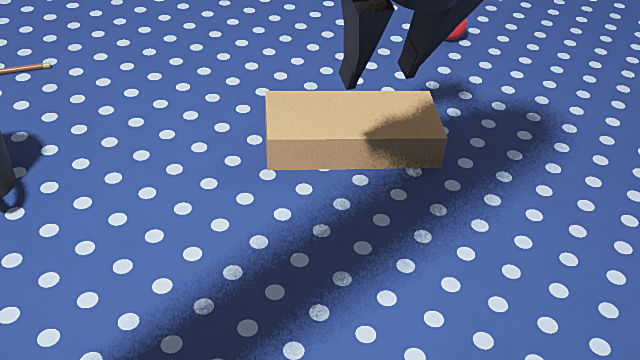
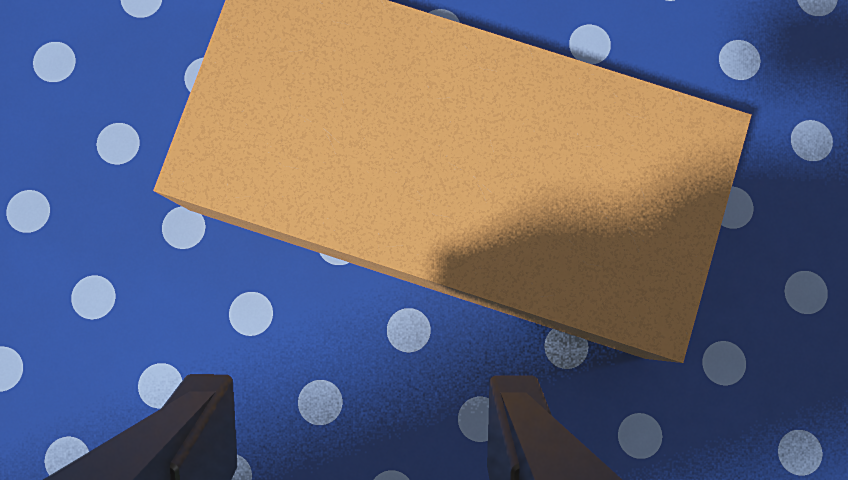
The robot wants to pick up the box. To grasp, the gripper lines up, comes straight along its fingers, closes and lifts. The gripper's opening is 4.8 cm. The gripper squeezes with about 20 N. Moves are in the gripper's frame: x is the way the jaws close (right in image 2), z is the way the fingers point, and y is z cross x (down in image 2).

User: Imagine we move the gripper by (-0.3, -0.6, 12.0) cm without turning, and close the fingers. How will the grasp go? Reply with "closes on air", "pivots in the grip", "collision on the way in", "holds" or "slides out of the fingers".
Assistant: collision on the way in

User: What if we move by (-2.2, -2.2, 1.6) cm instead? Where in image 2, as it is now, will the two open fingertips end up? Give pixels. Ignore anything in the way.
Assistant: (142, 288) and (376, 289)

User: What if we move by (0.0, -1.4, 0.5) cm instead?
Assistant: (238, 345) and (487, 346)

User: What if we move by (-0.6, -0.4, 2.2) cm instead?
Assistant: (232, 359) and (451, 359)

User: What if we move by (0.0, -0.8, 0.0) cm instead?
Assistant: (234, 385) and (489, 386)
